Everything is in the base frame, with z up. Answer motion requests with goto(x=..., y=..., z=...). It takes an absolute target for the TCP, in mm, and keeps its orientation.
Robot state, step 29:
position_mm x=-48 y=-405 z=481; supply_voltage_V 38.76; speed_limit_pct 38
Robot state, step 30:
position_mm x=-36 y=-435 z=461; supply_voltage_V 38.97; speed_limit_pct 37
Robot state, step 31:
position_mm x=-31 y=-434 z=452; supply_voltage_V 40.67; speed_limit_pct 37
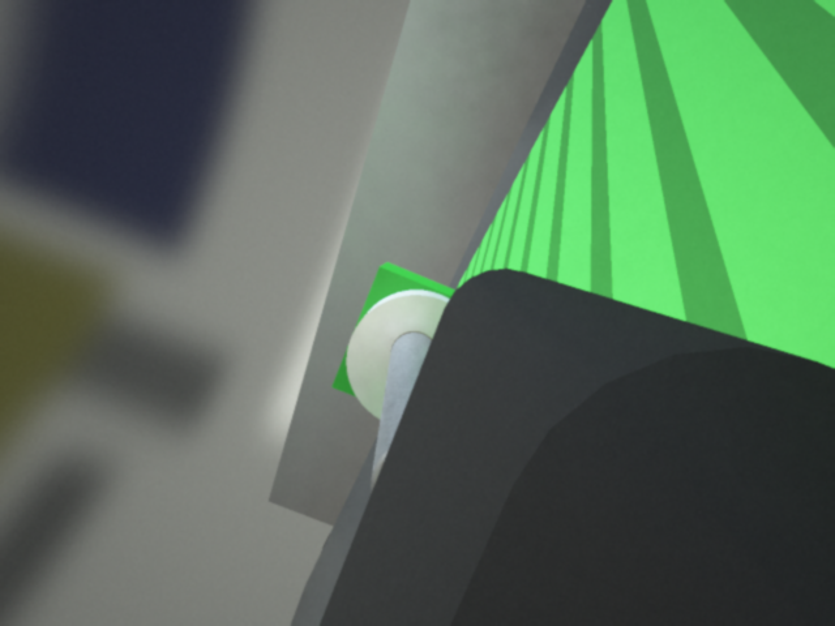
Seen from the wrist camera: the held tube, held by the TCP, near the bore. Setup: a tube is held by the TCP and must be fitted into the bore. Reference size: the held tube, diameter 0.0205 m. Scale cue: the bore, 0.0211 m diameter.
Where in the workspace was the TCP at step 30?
x=-36 y=-435 z=461
